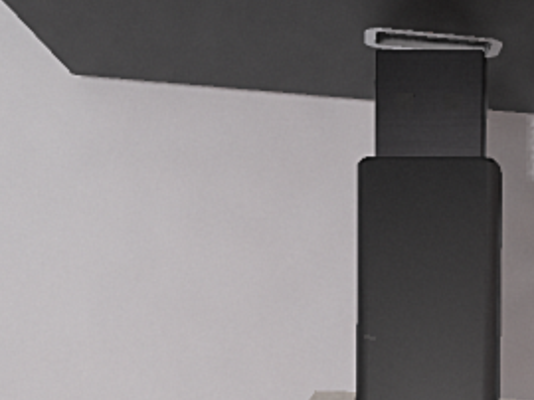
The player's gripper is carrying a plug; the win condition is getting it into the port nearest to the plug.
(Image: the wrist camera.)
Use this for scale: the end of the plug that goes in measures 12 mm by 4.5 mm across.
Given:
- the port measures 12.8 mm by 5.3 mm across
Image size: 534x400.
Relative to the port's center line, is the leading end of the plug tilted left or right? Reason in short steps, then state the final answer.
Leading end at [432, 54]
30 mm back along its center line: [430, 326]
If it were straight, that would be at [422, 327]
The difference has a component of 7.4 px right
At about 8.9 px/mm, that's 7.4 / 8.9 = 0.8 mm
Its rear end leans asin(0.8 / 30) = 2° that way, so its leading end points left
Final answer: Left
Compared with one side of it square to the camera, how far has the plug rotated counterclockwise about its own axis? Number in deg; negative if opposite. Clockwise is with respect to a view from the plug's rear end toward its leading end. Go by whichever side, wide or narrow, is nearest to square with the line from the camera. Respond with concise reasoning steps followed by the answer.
Across its leading end, its midline runs from [378, 54] to [486, 55]
Square to the camera, that would run from [377, 52] to [486, 57]
So it's rolled about 8° counterclockwise
Final answer: 8
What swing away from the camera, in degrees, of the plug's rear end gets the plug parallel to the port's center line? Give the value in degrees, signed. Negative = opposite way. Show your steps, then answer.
If it were straight, the plug would be seen about 75° from end-on
It's seen about 73° from end-on
Its rear end leans 75 - 73 = 2° towards the camera, so its leading end points away from the camera
Final answer: 2
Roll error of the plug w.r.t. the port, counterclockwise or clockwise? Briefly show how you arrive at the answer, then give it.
Across its leading end, its midline runs from [378, 54] to [486, 55]
Matched to the port, that would run from [377, 51] to [485, 58]
So it's rolled about 12° counterclockwise
Final answer: Counterclockwise
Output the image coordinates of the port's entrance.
[433, 43]
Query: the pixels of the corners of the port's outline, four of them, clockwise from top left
[376, 30], [493, 41], [487, 54], [374, 44]
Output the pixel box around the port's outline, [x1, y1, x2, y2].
[374, 30, 493, 54]
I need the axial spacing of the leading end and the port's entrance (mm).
1.5 mm
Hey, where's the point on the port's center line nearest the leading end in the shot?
[432, 56]
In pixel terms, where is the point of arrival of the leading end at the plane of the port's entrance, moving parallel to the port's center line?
[432, 41]
